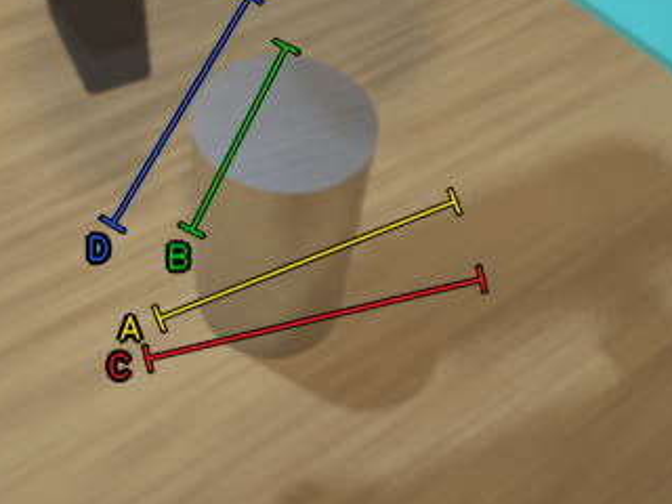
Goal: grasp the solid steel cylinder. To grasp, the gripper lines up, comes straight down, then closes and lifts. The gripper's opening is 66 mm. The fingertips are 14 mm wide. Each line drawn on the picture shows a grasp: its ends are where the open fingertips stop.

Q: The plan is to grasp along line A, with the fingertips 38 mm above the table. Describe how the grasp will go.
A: It's held firmly, and lifts cleanly.
